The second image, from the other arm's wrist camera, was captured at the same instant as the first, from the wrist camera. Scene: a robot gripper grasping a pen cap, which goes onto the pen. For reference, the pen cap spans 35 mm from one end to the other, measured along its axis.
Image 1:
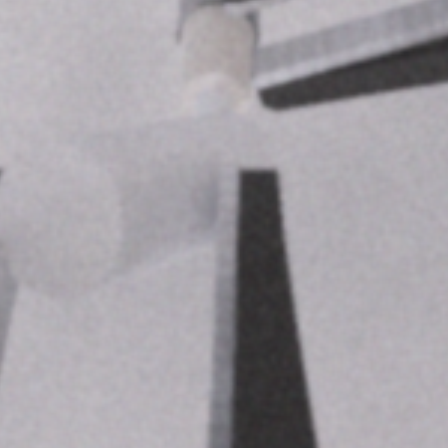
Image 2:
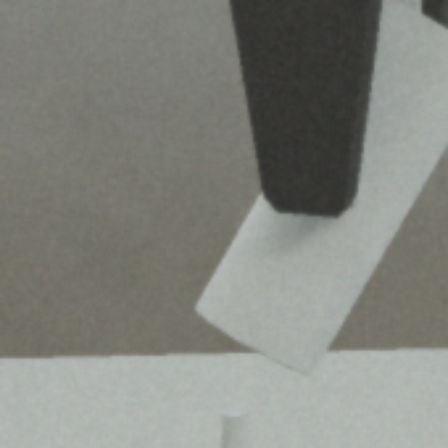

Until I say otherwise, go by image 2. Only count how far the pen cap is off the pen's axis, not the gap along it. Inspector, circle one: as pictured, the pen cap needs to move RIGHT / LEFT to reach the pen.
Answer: Left

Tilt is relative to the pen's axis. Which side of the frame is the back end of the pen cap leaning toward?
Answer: Right

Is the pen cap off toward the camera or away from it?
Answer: toward

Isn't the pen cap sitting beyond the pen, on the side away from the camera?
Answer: No

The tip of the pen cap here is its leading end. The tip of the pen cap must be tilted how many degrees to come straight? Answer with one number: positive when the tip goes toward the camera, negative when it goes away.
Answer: -15°
